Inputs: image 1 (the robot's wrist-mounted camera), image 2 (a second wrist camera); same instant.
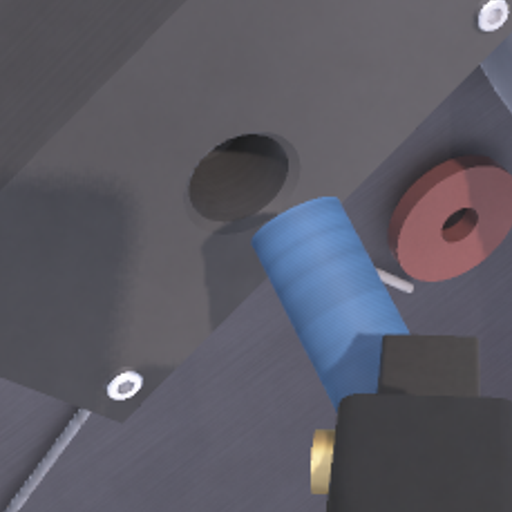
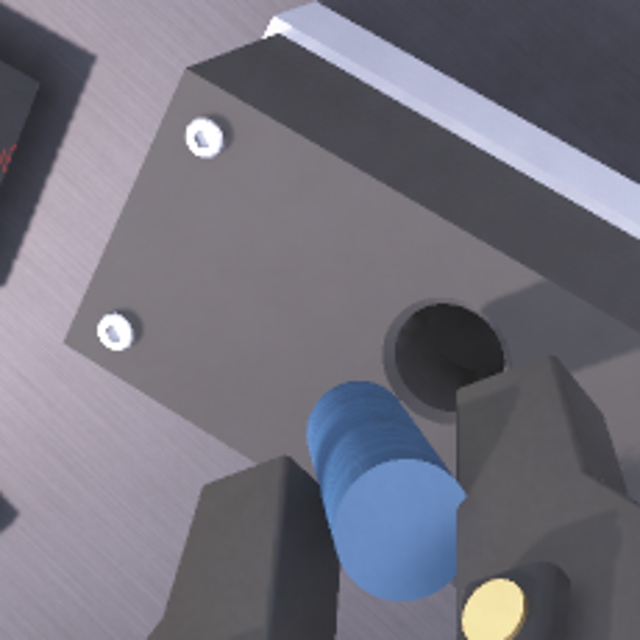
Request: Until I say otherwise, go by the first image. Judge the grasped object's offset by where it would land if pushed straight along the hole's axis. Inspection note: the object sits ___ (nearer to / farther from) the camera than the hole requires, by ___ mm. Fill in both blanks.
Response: Nearer to, 5.2 mm
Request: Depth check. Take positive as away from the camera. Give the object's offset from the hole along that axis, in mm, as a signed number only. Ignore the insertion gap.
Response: -5.2
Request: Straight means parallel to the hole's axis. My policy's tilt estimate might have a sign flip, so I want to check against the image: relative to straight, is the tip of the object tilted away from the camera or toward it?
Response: The tip is tilted toward the camera.
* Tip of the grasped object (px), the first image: (295, 222)
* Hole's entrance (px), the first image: (243, 184)
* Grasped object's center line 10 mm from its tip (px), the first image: (338, 305)
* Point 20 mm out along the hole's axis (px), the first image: (320, 292)
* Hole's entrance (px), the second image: (446, 361)
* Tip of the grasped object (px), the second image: (357, 431)
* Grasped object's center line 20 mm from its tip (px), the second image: (377, 472)
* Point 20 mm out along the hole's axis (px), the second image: (389, 436)
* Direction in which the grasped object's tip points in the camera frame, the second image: [-0.15, 0.04, 0.99]
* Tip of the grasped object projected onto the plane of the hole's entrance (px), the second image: (401, 378)
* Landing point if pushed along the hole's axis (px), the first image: (239, 146)
